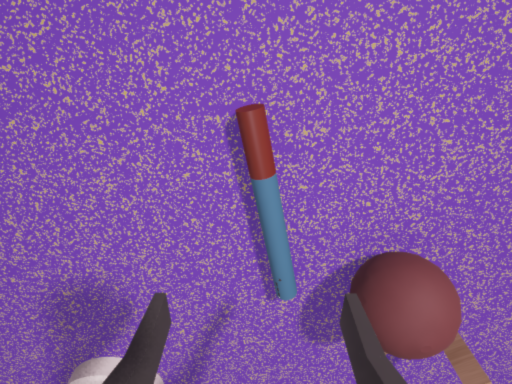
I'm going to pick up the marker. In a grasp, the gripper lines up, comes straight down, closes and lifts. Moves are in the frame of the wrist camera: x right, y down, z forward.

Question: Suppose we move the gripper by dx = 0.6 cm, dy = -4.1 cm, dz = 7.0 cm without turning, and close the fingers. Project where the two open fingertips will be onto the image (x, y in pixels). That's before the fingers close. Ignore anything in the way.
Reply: (209, 202) and (320, 203)

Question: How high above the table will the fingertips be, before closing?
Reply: 0.6 cm

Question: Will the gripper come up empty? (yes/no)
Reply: no

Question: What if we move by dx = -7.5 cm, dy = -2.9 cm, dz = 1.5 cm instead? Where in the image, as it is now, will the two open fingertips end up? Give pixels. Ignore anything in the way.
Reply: (15, 231) and (169, 232)

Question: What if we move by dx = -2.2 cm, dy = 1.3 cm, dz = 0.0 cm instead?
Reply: (114, 339) and (287, 340)

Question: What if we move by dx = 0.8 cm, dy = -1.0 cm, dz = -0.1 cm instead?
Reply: (187, 285) and (362, 285)

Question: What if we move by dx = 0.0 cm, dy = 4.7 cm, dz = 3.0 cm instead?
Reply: (185, 377) and (325, 377)

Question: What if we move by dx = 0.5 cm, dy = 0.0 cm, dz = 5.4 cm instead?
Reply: (203, 273) and (324, 273)

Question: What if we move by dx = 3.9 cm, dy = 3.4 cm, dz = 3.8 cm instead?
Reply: (262, 343) and (394, 343)

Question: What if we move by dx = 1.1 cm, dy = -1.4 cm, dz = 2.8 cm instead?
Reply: (206, 258) and (348, 258)
